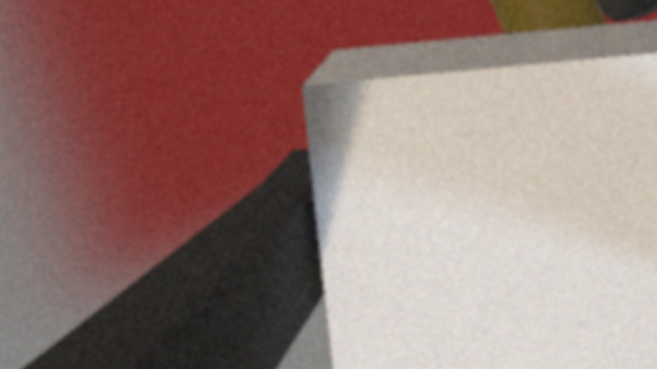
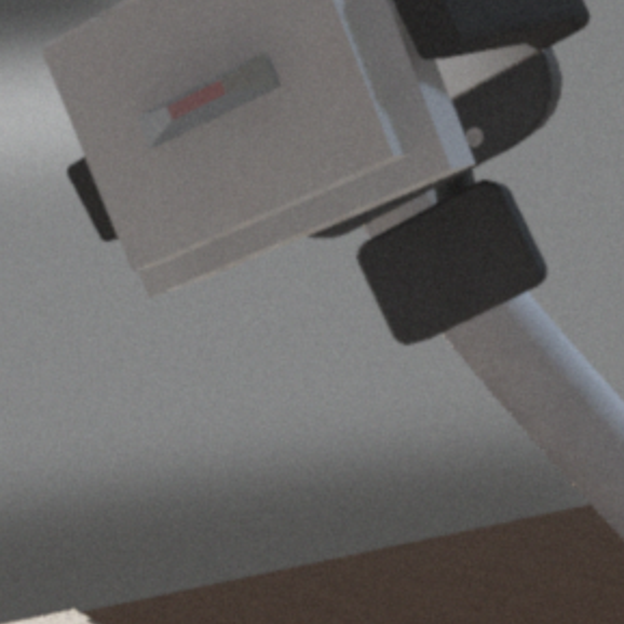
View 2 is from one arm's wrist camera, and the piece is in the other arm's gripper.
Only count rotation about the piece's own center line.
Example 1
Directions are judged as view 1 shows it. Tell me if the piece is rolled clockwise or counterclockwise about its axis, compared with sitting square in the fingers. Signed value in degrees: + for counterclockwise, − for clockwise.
5

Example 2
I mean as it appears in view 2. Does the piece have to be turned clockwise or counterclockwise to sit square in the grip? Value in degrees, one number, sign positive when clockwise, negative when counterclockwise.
-5
